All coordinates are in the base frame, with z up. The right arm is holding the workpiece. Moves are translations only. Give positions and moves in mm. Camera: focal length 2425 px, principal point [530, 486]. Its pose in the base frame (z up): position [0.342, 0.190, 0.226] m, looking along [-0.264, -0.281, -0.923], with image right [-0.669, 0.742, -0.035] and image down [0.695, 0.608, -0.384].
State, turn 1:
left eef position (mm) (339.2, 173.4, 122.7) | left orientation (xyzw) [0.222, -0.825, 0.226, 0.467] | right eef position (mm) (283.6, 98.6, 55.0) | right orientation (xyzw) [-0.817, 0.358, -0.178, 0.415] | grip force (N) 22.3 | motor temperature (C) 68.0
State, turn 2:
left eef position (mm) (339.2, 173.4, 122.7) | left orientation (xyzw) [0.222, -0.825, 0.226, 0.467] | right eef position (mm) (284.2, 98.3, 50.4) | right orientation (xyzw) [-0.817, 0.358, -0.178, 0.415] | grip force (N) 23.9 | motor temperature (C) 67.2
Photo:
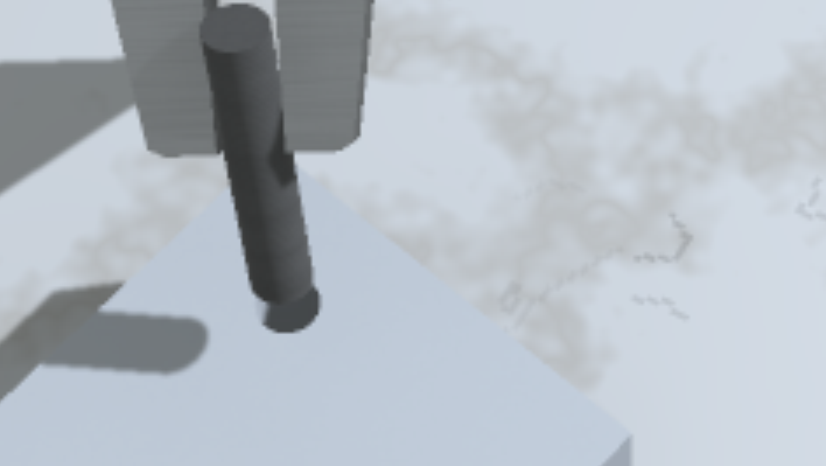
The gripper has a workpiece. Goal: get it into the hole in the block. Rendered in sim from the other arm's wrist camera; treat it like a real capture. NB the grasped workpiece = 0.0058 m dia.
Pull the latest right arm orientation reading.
[-0.817, 0.358, -0.178, 0.415]
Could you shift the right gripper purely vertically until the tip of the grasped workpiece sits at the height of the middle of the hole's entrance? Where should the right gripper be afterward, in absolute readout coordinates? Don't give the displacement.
(284.2, 98.3, 40.4)
